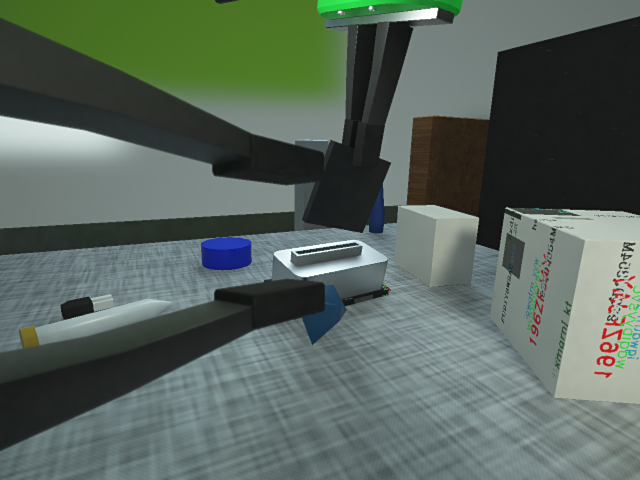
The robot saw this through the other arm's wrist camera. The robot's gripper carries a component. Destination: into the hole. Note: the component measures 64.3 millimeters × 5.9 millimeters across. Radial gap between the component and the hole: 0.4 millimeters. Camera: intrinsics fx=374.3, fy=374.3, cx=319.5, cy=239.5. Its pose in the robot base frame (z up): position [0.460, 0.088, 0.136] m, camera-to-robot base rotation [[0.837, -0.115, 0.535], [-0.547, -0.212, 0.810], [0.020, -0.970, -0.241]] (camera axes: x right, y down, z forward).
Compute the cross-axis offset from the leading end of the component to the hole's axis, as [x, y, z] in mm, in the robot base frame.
[1.6, 5.4, 1.0]
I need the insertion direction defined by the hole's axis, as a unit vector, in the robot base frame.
[0.00, 0.17, -0.98]
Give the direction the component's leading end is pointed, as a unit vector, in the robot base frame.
[-0.26, 0.20, -0.95]
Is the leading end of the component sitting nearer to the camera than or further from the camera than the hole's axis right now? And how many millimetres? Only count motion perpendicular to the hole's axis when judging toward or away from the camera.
Hard to tell from this view: probably between 12 mm nearer and 2 mm nearer. A closer look or another angle would help.
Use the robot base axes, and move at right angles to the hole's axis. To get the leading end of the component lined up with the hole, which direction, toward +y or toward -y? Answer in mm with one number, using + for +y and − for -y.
5
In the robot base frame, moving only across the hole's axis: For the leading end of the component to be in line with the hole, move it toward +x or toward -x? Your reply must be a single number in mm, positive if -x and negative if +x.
-2
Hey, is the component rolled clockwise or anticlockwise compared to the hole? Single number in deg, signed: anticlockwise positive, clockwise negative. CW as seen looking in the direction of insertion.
1
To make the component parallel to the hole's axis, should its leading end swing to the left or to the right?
Right
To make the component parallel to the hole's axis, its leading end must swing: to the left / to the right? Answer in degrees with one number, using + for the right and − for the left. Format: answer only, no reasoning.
13
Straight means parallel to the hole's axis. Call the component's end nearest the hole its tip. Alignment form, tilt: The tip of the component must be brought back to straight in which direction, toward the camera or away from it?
The tip must be brought back 8° away from the camera.
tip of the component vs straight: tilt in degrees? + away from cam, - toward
-8°
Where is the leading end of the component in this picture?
(333, 227)
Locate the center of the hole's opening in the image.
(328, 248)
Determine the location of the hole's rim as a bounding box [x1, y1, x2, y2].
[294, 242, 359, 254]
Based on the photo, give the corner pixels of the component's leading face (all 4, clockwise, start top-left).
(301, 220), (358, 230), (362, 233), (305, 222)
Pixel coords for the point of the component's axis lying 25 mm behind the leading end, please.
(344, 199)
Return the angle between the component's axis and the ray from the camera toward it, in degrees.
78
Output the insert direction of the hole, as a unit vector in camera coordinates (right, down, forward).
[-0.12, 0.92, 0.38]
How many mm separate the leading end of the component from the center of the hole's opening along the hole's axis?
22 mm
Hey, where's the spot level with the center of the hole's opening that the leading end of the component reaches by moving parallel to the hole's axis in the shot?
(330, 250)
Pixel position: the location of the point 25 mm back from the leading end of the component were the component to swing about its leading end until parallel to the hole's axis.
(337, 198)
